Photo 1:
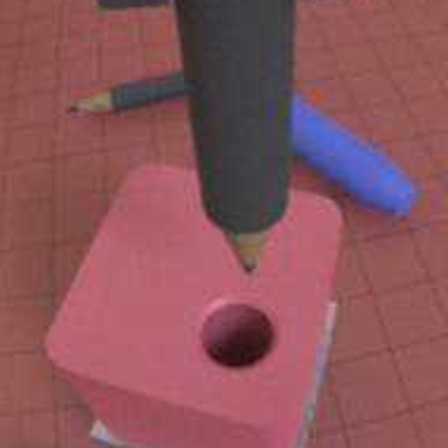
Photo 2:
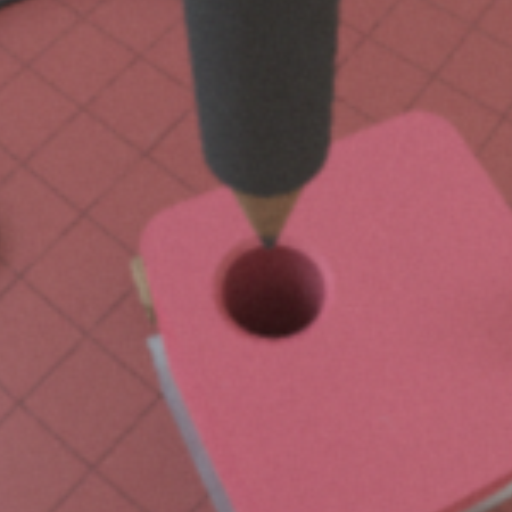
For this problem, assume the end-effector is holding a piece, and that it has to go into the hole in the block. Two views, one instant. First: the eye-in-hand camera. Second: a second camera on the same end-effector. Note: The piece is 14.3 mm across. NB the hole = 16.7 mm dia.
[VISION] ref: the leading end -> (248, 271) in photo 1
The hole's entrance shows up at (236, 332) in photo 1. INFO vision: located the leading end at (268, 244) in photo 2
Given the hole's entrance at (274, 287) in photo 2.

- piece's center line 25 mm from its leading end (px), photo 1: (245, 198)
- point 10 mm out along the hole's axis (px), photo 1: (234, 312)
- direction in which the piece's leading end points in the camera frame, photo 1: [0.04, 0.67, 0.74]
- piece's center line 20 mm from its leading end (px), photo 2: (266, 166)
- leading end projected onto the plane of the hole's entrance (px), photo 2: (265, 309)
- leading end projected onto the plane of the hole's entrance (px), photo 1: (252, 324)

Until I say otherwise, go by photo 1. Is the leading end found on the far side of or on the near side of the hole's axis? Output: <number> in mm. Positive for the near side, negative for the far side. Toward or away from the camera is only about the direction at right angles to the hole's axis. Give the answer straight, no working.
-1.8

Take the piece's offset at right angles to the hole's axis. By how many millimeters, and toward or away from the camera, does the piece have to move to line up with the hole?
1.8 mm toward the camera.

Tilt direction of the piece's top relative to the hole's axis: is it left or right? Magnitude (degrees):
0°

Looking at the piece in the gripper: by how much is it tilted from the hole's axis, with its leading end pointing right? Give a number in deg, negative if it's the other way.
0

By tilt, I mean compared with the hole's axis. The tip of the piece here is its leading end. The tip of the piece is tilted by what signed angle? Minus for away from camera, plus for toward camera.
-2°

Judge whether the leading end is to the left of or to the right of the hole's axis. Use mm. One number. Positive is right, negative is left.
3.7

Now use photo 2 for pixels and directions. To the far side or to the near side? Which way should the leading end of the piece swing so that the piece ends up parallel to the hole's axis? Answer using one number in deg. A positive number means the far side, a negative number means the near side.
1
